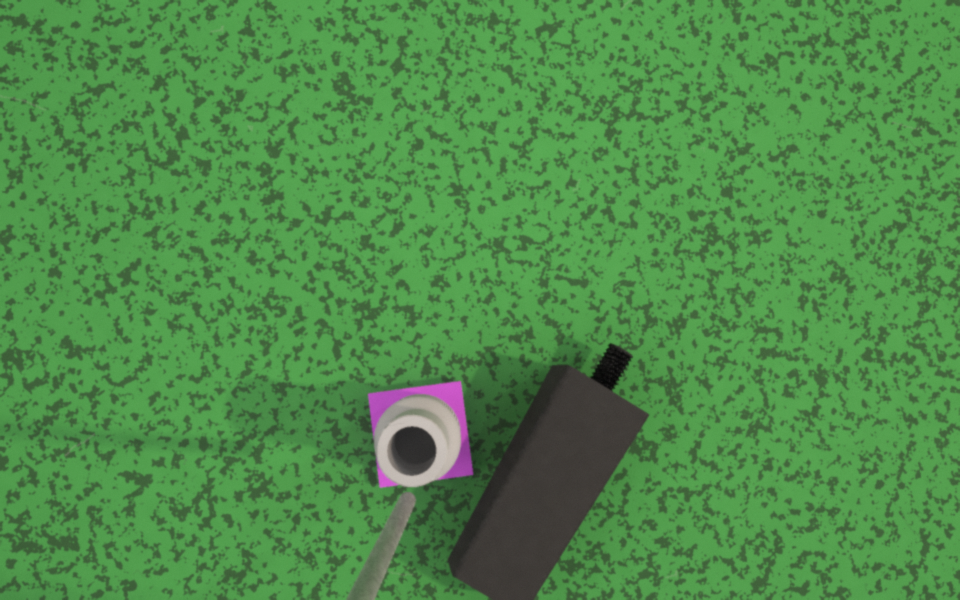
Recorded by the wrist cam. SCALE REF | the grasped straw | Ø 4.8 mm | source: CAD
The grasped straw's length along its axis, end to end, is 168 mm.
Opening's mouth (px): [411, 450]
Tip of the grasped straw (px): [407, 500]
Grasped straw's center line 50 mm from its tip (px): [386, 544]
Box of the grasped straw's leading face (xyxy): [399, 491, 415, 508]
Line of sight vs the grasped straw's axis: 13 deg

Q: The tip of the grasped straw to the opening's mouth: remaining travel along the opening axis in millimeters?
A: Hard to tell from nearly end-on: probably 0 to 4 mm. A look from the side would help.
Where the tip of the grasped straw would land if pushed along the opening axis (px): [407, 500]

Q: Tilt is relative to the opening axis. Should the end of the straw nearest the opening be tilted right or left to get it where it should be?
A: left

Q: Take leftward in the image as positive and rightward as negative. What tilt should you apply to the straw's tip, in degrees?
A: 2°

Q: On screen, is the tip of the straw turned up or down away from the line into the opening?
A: up

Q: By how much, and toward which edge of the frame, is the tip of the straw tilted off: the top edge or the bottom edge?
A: 3° toward the top edge

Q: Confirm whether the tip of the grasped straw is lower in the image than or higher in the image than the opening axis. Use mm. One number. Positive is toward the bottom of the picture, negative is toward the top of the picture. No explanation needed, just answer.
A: 14

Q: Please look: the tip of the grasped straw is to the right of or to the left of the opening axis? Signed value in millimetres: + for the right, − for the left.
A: -1

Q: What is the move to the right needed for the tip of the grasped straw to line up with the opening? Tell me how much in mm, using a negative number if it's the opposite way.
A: 1
